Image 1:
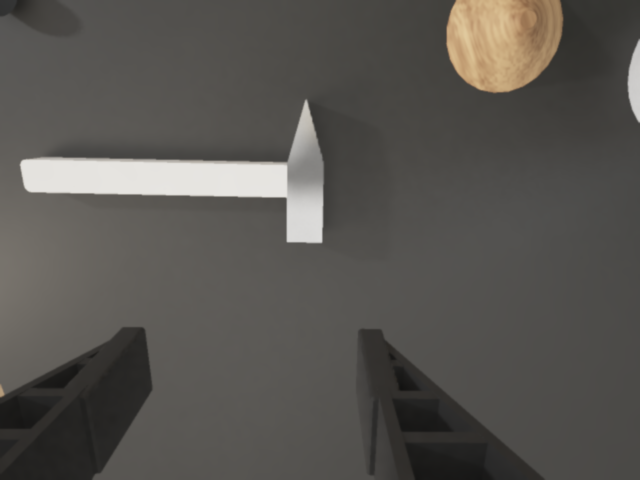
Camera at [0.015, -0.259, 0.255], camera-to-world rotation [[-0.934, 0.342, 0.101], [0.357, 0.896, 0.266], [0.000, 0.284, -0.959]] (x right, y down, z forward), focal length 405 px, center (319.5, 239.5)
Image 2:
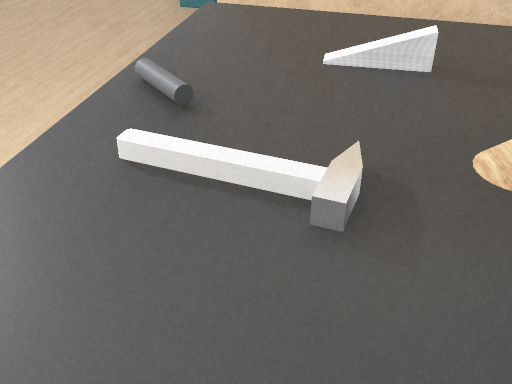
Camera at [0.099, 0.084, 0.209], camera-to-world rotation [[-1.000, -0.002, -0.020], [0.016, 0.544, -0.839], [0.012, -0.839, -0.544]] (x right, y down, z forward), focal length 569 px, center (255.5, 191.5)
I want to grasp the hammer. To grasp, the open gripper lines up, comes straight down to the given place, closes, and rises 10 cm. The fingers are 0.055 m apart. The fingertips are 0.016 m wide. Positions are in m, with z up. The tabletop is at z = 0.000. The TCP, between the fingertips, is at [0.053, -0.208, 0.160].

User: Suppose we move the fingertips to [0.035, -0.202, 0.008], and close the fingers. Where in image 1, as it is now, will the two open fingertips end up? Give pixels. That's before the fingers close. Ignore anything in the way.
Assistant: [278, 219] and [366, 220]

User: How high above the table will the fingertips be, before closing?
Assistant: 0.008 m

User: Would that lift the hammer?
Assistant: Yes
